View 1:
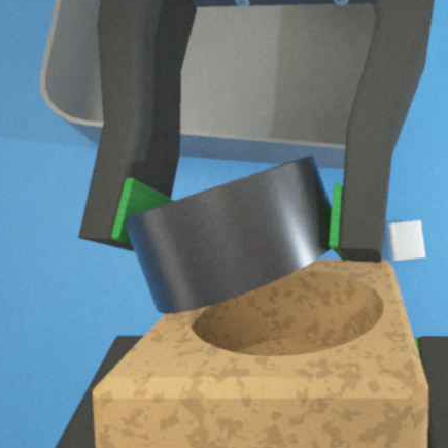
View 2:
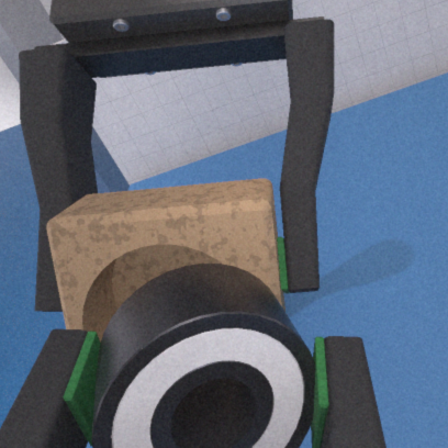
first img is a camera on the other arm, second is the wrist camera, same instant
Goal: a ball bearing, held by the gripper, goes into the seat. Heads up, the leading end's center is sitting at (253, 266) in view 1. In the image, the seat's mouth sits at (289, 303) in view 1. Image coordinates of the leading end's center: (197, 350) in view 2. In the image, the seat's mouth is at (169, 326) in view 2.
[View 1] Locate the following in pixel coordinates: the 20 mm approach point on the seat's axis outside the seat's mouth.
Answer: (288, 220)
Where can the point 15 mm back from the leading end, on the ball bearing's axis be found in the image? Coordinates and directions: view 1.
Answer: (232, 206)
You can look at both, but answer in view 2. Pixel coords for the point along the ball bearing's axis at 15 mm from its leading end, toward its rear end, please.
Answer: (209, 396)
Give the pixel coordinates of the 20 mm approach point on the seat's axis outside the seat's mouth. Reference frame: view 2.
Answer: (145, 382)
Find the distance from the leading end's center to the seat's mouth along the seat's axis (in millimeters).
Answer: 8
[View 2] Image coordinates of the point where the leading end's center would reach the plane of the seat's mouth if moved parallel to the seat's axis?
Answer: (203, 329)
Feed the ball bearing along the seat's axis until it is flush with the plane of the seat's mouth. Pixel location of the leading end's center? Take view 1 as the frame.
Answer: (254, 300)
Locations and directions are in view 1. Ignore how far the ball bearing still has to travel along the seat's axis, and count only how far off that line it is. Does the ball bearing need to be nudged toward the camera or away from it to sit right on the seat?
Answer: Toward it
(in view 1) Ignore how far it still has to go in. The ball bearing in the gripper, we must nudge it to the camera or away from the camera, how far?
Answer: To the camera, 3 mm.
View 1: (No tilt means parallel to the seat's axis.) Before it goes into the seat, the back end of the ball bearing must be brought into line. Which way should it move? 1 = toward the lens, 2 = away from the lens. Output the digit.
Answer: 1
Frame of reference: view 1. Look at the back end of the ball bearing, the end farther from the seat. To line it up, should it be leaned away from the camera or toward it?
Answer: Toward it
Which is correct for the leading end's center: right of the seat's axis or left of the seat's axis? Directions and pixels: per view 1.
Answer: left
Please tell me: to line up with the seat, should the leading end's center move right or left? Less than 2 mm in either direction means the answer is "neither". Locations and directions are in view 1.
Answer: right
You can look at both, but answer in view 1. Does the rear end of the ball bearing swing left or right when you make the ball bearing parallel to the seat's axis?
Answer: right
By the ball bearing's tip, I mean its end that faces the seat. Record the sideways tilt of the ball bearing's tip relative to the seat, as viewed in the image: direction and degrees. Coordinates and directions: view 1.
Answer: Right, 18.3°
